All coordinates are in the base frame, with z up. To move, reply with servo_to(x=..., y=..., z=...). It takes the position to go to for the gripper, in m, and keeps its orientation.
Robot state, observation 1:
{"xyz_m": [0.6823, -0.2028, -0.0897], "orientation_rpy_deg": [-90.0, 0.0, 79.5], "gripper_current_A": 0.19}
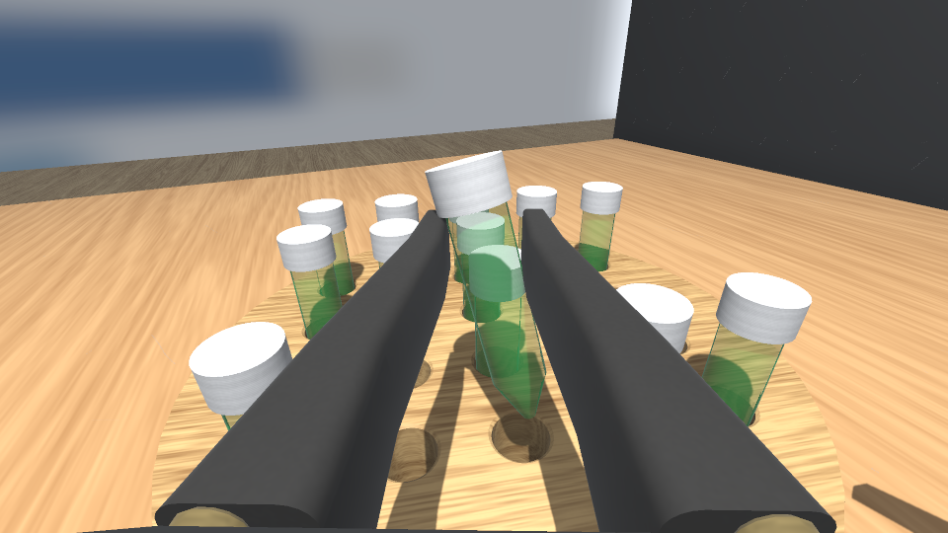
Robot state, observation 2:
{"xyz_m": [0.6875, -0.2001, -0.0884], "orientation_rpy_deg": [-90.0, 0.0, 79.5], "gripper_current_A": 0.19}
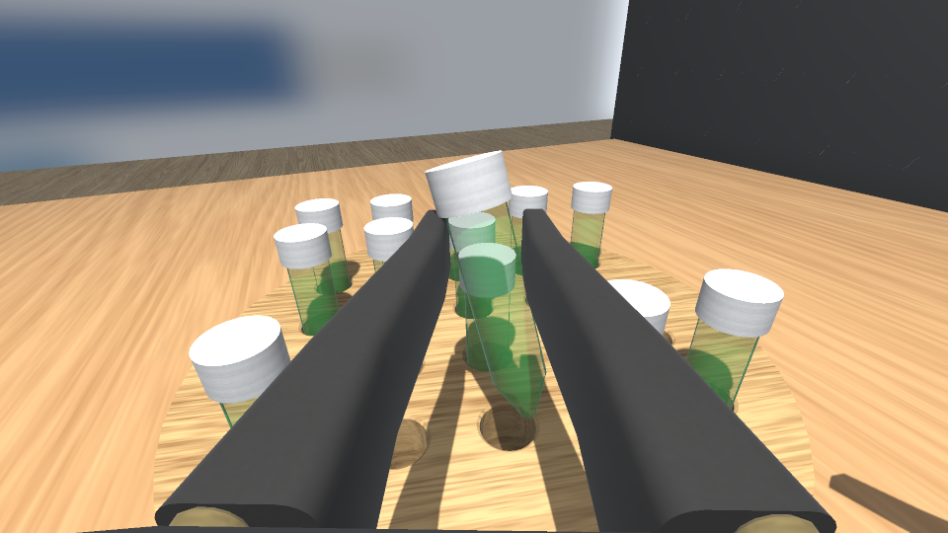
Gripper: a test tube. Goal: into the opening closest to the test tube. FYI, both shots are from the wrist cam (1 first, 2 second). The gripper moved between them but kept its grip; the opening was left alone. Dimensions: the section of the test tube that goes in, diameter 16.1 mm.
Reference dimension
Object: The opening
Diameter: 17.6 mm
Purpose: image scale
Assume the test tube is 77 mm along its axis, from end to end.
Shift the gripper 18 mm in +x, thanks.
servo_to(x=0.7055, y=-0.2001, z=-0.0884)
